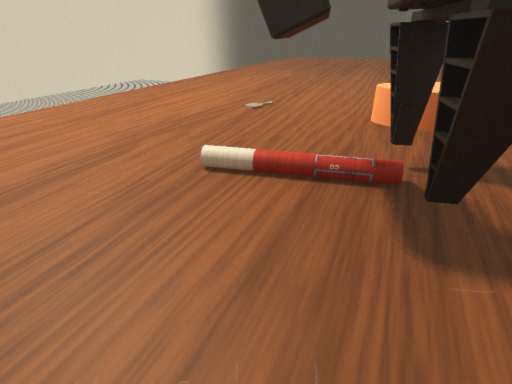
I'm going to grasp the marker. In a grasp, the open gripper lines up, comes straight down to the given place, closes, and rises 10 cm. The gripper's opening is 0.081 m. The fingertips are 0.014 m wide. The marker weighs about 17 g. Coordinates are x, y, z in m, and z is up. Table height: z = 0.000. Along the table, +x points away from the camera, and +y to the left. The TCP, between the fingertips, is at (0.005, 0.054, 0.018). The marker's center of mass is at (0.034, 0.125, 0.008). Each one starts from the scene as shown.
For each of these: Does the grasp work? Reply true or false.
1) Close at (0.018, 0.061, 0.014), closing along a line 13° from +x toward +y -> false
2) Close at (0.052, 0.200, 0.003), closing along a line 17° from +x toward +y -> false
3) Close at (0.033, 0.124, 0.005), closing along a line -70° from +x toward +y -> true
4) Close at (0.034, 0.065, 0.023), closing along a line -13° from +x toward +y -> false
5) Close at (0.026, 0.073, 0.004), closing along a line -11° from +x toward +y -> true
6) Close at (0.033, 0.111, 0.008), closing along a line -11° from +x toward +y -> true
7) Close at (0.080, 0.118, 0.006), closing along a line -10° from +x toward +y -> false
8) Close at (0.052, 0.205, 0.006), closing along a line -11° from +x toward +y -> false
